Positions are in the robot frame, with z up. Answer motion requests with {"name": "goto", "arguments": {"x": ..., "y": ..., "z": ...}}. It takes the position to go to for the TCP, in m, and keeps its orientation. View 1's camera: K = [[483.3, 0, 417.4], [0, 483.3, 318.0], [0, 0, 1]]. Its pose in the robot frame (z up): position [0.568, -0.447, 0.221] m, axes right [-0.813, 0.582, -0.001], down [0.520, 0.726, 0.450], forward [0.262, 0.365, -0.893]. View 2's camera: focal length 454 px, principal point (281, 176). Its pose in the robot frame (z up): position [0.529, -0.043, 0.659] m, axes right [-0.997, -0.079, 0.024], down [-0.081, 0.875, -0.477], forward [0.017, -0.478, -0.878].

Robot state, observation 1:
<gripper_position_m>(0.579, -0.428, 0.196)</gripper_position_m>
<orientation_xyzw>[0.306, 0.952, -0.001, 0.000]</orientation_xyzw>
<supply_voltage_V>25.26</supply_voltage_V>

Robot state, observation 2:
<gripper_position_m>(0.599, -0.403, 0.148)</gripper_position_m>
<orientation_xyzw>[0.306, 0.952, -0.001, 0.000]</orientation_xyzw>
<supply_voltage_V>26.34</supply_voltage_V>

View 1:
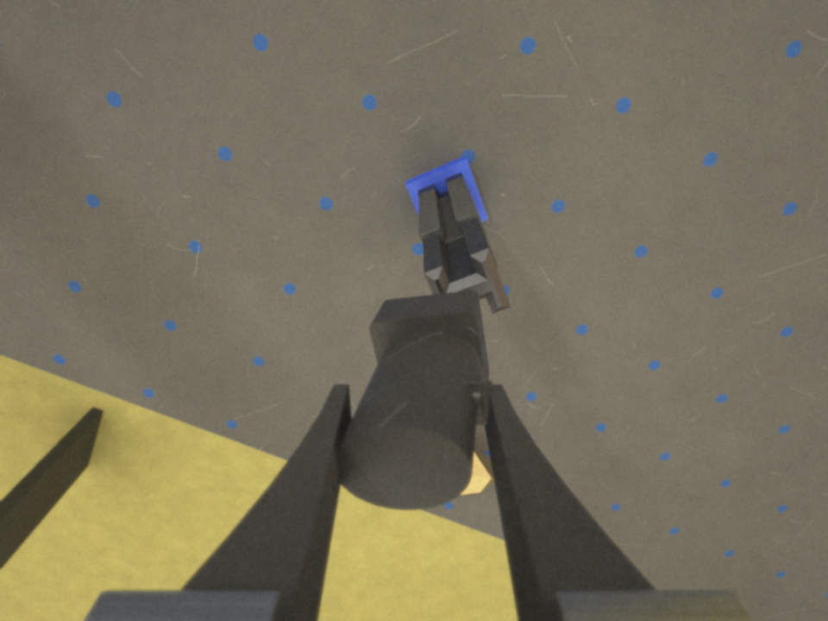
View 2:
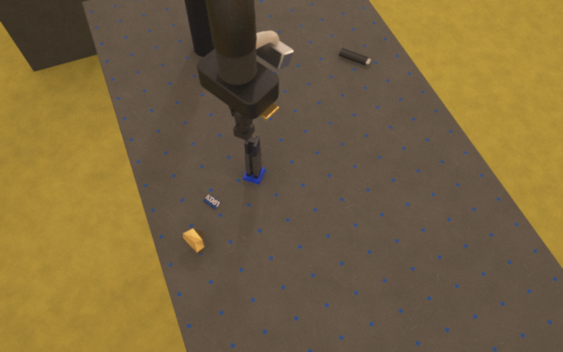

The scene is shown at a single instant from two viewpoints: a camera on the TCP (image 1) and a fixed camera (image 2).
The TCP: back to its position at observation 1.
{"name": "goto", "arguments": {"x": 0.579, "y": -0.428, "z": 0.196}}

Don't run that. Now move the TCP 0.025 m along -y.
{"name": "goto", "arguments": {"x": 0.599, "y": -0.428, "z": 0.148}}
